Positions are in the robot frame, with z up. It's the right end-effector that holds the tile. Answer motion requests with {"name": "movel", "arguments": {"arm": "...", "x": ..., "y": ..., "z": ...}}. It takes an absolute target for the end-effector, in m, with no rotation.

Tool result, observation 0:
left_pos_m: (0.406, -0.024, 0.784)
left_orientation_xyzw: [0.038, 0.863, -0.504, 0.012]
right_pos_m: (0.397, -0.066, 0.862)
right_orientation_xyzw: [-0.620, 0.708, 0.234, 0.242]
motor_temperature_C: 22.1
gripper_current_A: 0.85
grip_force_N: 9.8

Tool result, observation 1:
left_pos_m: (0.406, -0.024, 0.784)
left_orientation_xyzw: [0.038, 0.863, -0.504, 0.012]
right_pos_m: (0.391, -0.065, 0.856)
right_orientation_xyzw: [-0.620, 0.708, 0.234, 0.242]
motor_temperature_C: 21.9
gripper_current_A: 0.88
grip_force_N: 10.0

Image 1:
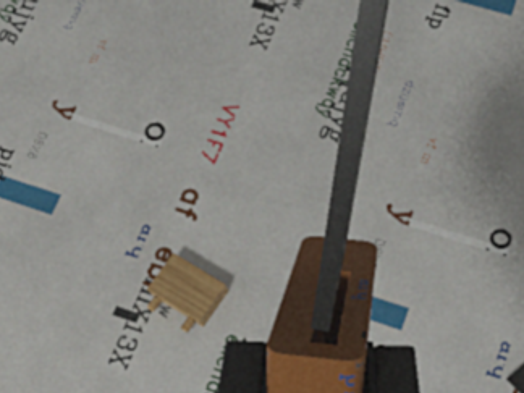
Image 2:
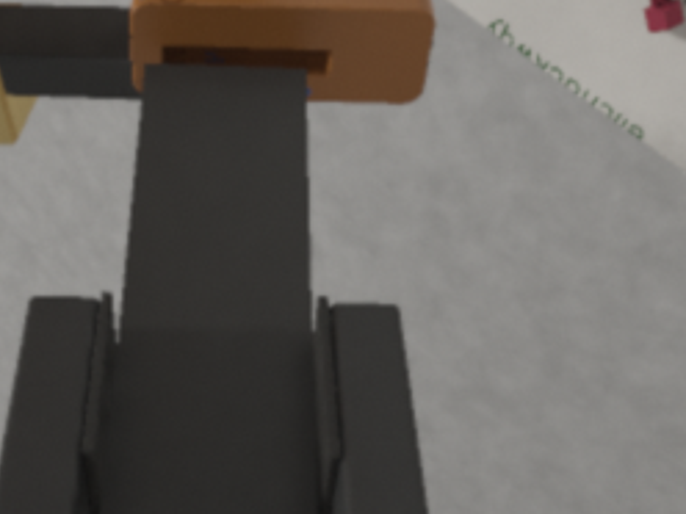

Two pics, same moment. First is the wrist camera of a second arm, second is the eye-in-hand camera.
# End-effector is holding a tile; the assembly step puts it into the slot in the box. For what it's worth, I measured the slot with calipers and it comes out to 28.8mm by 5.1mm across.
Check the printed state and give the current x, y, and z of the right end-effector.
(0.391, -0.065, 0.856)
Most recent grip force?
10.0 N
